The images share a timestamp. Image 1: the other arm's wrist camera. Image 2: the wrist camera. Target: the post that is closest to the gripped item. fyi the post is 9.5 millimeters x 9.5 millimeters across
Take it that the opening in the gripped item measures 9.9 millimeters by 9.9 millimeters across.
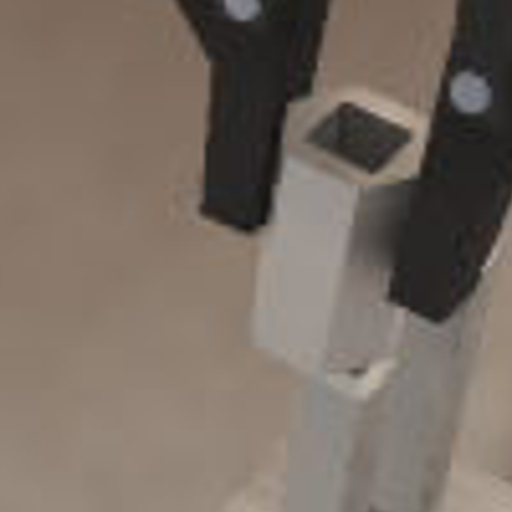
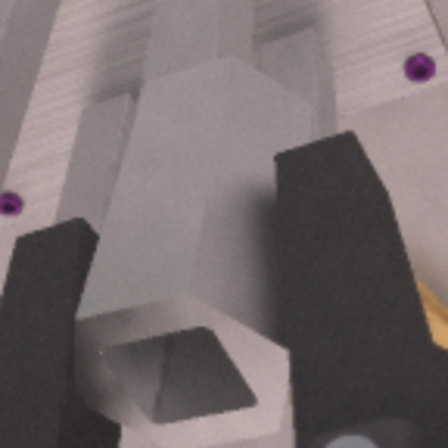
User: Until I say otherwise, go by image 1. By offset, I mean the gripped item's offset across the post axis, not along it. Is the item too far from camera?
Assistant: Yes
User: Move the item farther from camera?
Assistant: No
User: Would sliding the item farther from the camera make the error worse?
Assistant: Yes
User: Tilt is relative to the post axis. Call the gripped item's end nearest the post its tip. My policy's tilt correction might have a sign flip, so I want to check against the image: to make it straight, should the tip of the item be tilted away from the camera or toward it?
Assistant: The tip should be tilted toward the camera.
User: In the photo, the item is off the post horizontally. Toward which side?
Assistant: The left side
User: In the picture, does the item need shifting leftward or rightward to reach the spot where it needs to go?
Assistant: It needs shifting rightward.
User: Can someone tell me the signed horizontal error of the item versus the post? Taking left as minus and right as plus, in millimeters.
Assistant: -4.7 mm
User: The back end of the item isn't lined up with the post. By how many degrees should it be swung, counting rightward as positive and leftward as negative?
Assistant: -2°
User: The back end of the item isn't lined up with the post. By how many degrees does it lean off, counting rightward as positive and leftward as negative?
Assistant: +2°
